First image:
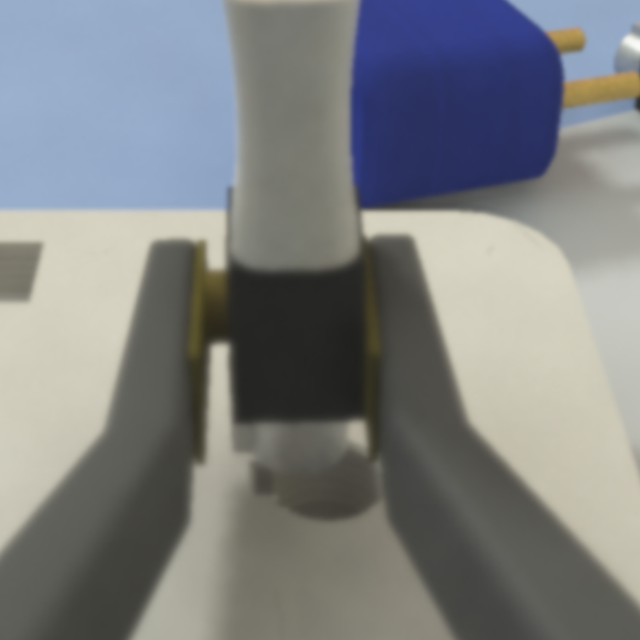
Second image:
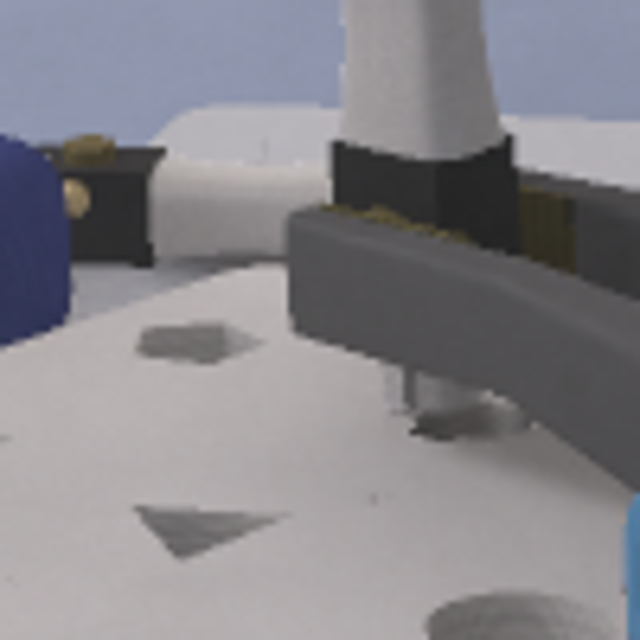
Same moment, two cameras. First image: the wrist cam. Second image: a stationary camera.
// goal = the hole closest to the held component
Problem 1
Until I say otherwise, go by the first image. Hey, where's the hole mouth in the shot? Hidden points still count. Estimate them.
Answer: (326, 477)
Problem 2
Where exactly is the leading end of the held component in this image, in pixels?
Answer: (298, 443)
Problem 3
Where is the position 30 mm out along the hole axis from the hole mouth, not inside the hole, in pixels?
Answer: (336, 217)
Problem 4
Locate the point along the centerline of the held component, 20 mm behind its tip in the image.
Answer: (295, 275)
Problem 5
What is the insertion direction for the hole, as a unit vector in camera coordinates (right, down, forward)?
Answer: [-0.01, 0.86, 0.51]
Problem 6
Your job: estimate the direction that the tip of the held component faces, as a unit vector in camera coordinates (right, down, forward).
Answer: [0.02, 0.86, 0.52]
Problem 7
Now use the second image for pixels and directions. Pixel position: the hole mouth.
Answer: (475, 417)
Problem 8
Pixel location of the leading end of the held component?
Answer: (438, 394)
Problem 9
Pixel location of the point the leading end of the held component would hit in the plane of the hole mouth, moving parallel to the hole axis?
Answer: (439, 419)
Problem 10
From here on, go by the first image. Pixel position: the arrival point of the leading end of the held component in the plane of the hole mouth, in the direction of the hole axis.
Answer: (297, 462)
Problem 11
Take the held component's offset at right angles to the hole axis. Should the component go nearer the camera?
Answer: Yes
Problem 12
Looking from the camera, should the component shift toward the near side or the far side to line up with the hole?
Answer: Near side
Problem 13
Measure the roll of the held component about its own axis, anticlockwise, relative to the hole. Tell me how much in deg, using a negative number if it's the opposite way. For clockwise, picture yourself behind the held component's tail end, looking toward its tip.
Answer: 0
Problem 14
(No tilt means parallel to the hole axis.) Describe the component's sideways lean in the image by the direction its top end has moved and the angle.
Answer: Left, 2°
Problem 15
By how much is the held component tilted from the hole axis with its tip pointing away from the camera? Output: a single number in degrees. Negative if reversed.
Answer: 0
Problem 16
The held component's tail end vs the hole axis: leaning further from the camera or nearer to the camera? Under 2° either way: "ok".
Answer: ok
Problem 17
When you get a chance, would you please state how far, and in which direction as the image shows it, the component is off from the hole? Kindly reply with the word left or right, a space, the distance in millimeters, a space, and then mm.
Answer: left 2.9 mm
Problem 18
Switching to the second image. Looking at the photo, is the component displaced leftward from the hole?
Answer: Yes
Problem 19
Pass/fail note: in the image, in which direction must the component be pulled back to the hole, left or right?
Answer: Right
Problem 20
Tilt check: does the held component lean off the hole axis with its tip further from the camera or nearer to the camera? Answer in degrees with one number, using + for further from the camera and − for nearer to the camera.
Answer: 2
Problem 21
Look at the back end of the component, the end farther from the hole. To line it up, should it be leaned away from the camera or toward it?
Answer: Away
